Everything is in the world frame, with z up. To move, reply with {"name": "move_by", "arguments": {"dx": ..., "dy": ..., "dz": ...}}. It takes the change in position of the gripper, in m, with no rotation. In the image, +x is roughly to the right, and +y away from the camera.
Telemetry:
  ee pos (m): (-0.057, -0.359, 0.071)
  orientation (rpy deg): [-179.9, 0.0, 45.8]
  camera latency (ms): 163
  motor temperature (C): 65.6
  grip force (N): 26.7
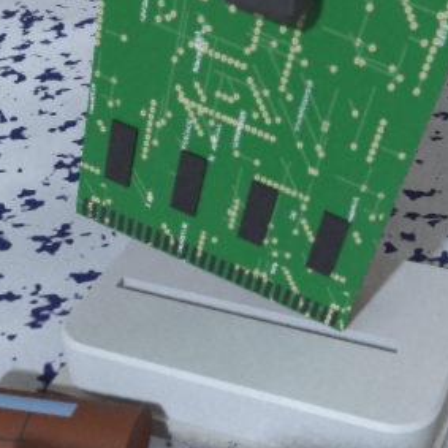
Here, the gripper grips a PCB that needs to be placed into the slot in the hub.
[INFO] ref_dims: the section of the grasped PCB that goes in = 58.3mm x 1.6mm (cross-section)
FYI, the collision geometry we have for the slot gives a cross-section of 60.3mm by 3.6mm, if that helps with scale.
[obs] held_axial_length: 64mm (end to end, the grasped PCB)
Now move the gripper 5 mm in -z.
{"name": "move_by", "arguments": {"dx": 0.000, "dy": 0.000, "dz": -0.005}}
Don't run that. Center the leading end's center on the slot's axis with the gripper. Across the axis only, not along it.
{"name": "move_by", "arguments": {"dx": 0.009, "dy": -0.004, "dz": 0.000}}
